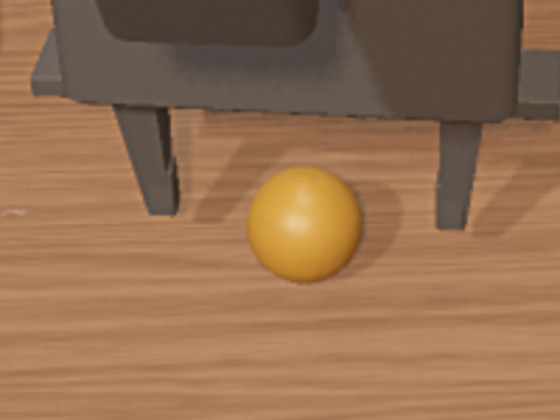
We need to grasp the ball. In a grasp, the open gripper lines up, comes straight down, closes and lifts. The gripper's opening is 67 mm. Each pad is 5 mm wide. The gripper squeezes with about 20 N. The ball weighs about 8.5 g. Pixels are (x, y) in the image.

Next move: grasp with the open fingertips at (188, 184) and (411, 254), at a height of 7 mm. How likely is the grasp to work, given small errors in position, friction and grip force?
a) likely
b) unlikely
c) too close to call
c
